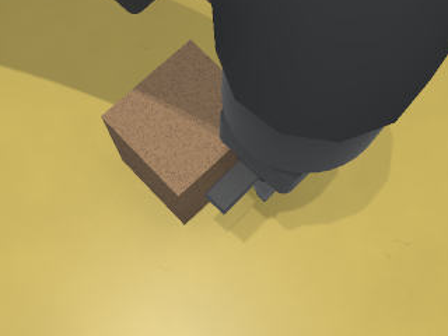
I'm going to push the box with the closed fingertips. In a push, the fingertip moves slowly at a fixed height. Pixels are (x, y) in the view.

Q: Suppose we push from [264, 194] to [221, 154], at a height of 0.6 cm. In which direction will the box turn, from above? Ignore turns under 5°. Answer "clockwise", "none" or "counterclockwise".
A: counterclockwise
